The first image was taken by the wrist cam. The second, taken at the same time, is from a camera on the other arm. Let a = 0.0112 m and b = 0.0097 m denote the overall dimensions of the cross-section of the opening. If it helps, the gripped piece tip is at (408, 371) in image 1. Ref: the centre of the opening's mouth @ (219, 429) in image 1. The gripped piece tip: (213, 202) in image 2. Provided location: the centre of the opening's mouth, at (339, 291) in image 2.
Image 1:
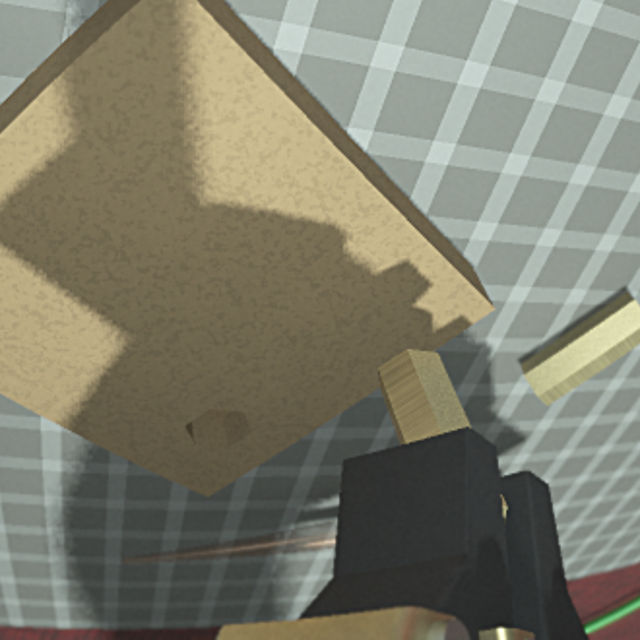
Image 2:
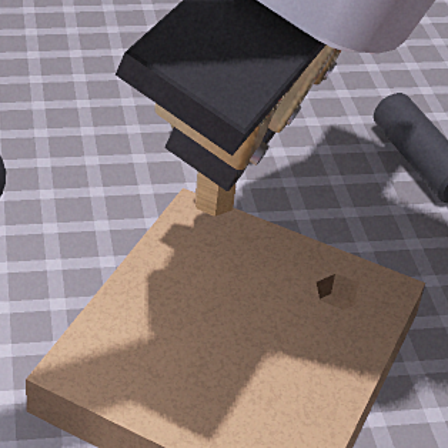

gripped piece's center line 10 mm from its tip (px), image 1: (431, 427)
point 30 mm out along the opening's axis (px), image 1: (251, 600)
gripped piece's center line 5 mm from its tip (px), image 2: (215, 185)
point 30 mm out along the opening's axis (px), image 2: (361, 189)
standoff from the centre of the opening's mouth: 9.4 mm
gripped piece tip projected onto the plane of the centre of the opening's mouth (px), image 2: (210, 232)
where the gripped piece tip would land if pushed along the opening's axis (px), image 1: (390, 324)
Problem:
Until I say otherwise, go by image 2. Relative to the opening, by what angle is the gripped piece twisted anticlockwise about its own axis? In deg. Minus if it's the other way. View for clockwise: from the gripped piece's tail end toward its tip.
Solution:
-1
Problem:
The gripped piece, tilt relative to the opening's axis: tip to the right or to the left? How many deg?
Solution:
0 deg
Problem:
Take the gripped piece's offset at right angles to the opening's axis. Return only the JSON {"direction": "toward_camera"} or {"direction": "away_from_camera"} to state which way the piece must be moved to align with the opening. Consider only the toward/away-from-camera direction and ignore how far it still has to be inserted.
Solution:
{"direction": "toward_camera"}
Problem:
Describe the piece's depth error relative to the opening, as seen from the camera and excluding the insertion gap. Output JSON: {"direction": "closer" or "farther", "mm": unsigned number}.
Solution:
{"direction": "farther", "mm": 11.6}
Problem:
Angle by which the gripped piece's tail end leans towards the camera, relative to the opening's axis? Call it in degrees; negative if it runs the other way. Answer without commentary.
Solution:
0
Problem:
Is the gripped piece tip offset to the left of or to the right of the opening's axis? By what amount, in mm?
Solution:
31.1 mm left
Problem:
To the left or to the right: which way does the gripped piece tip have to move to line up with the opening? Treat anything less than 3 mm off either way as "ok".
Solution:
right
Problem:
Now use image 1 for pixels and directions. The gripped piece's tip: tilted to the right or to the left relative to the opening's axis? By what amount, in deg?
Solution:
0 deg
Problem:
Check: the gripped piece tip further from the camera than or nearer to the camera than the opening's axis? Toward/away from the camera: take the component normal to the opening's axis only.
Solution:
nearer
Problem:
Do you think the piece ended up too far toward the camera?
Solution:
Yes
